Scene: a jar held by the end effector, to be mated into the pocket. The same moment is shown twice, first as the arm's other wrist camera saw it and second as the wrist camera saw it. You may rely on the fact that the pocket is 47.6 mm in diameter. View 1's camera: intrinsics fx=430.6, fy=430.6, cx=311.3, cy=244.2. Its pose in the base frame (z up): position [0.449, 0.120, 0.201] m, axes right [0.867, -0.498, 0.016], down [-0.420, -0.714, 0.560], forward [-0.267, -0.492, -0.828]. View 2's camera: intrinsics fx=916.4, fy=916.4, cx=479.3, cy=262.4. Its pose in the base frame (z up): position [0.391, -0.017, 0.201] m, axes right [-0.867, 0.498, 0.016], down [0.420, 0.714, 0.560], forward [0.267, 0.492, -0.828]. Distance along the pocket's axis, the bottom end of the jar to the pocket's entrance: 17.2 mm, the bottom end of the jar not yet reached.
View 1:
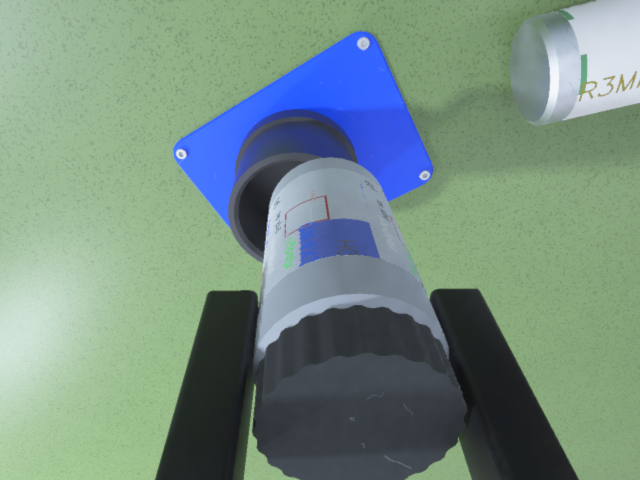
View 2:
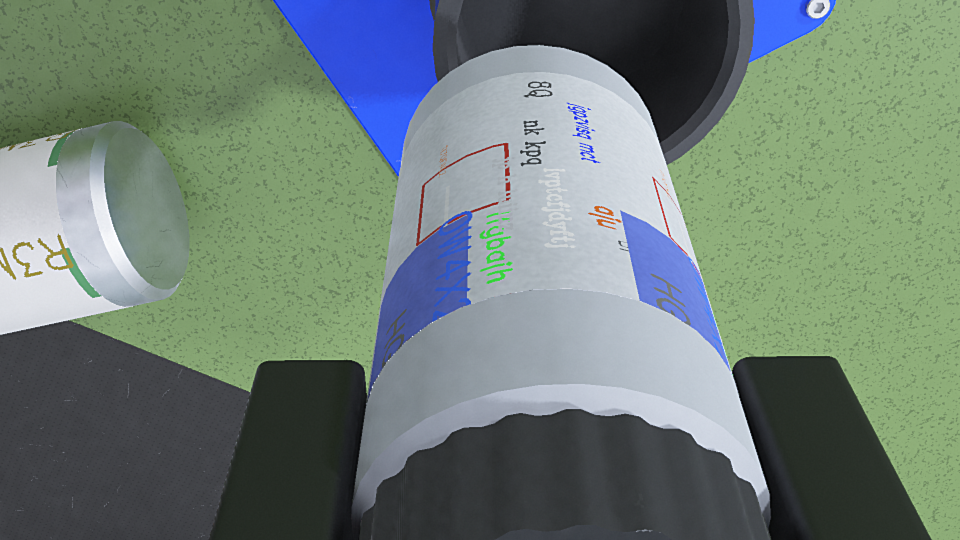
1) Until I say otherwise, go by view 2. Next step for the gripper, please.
Tilt the jar's back end 2 degrees toward the camera, pivoting on its leading end. Move the jar 1.44 cm right and 0.93 cm toward the camera. Then slide it straight in.
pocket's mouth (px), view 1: [296, 217]
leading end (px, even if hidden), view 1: [327, 210]
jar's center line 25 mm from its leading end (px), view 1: [332, 247]
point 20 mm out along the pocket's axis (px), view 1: [295, 244]
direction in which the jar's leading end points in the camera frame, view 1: [-0.04, -0.52, 0.85]
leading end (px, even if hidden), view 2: [529, 159]
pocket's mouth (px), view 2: [592, 48]
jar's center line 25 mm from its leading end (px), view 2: [536, 247]
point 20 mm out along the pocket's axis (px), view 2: [608, 95]
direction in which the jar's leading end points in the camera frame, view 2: [0.00, -0.59, 0.80]
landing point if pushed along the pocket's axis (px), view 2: [523, 114]
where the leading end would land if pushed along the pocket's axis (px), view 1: [325, 189]
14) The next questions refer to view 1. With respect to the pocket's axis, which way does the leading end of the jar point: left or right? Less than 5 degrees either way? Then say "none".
none
